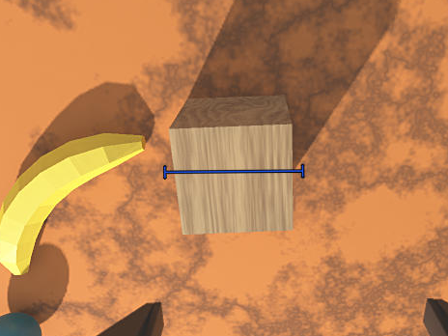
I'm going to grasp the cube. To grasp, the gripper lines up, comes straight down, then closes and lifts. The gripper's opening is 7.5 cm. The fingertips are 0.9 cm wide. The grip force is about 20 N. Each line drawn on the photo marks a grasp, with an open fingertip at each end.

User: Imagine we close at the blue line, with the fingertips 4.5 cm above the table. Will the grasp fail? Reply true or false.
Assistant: false
